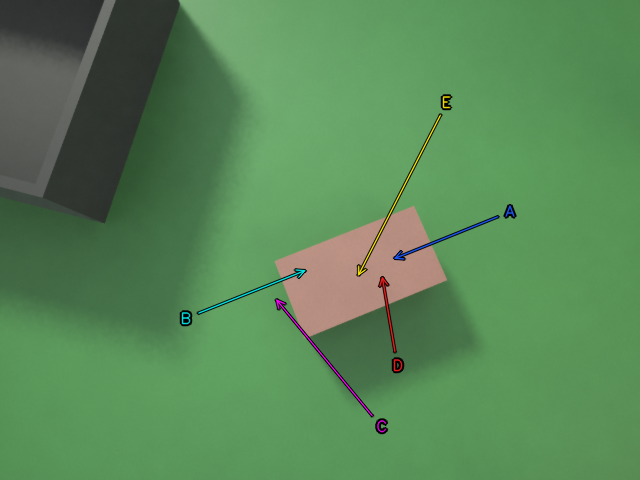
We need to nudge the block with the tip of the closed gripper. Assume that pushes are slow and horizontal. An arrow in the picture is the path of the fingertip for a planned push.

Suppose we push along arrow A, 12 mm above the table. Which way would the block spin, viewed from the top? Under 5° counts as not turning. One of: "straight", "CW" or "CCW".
straight
